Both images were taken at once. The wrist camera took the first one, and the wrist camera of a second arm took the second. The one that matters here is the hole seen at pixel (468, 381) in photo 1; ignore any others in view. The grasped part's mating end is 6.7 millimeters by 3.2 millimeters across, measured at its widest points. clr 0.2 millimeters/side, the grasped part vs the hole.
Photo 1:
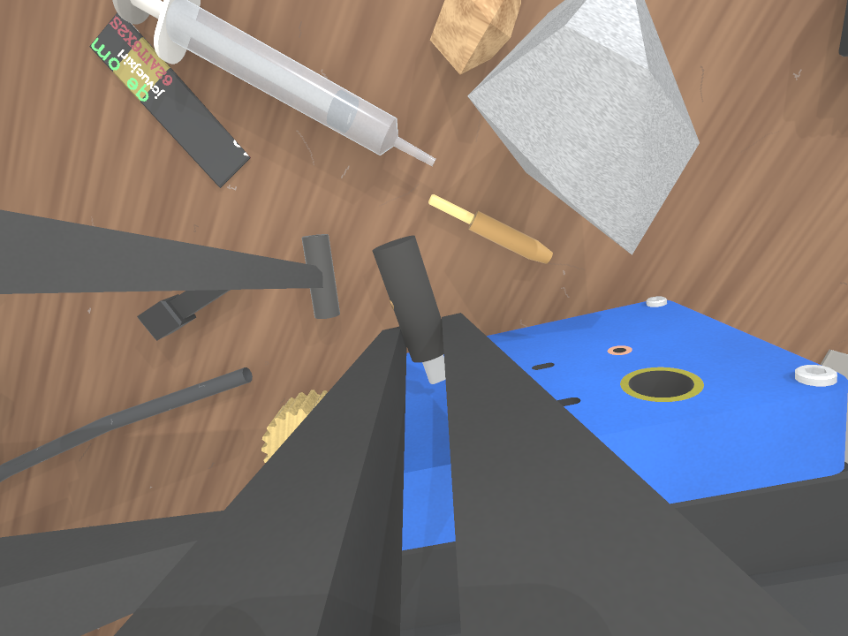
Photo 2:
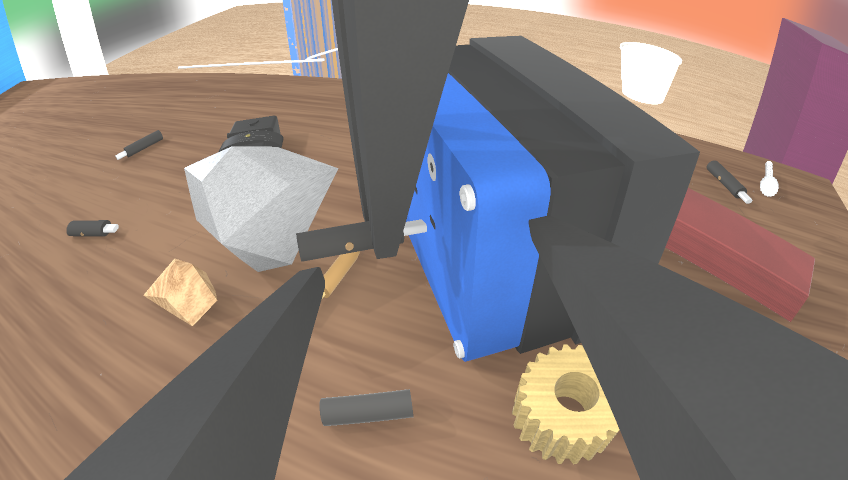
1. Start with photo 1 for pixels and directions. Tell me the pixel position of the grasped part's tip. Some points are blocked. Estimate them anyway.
(439, 379)
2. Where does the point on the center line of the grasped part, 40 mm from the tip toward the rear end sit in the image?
(397, 254)
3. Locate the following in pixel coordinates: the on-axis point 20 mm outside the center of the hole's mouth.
(455, 323)
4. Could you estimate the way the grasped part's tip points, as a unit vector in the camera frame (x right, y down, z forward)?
[0.30, 0.89, 0.35]
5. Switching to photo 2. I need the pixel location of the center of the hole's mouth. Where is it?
(432, 222)
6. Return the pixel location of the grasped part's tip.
(423, 225)
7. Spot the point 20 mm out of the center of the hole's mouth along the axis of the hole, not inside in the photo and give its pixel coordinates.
(379, 232)
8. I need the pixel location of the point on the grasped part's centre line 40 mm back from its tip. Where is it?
(308, 245)
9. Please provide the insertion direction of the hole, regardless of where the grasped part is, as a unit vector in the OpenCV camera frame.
[0.96, -0.20, 0.20]
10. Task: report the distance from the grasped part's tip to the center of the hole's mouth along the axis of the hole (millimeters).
5.7 mm
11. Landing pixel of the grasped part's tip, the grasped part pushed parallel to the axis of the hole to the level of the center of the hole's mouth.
(439, 222)
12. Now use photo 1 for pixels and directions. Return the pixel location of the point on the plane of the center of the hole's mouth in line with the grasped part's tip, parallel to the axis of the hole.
(443, 395)
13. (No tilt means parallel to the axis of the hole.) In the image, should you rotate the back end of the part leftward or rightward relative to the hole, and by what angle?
Rightward, 4°
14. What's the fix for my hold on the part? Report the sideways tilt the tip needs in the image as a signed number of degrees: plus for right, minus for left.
-4°
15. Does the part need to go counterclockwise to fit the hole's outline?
No
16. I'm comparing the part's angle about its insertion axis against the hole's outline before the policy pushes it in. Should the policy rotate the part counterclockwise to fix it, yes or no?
No.
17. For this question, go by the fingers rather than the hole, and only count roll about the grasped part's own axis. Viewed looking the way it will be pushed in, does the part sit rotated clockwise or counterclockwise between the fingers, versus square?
counterclockwise
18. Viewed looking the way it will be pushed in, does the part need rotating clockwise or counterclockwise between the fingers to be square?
clockwise
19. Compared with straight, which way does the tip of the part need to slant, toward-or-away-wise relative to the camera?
Toward the camera
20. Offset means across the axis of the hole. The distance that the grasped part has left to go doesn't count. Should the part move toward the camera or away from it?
away
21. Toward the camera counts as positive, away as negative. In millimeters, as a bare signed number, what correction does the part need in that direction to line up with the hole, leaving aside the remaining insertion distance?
-5.7
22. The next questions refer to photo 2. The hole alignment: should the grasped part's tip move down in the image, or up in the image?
Up
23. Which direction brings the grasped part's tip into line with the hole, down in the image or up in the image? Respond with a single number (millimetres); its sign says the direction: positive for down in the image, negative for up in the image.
-0.6
